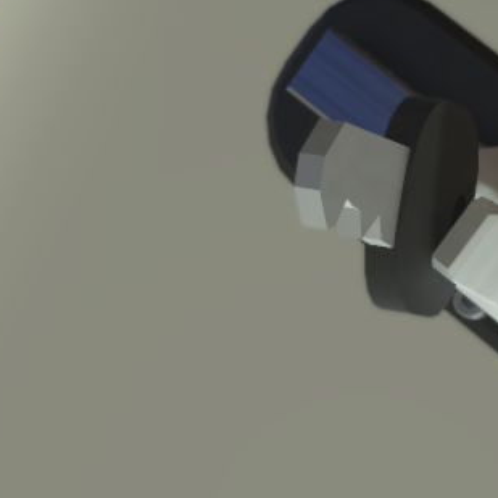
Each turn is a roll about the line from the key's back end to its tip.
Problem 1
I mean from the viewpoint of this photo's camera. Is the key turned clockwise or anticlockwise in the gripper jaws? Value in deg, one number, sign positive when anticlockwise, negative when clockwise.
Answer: 28
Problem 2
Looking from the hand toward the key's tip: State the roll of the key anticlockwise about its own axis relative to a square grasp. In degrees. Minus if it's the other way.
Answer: -28
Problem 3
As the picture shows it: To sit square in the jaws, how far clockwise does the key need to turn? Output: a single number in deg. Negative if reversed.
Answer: 28
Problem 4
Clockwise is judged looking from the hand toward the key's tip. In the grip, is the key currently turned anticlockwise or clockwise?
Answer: clockwise
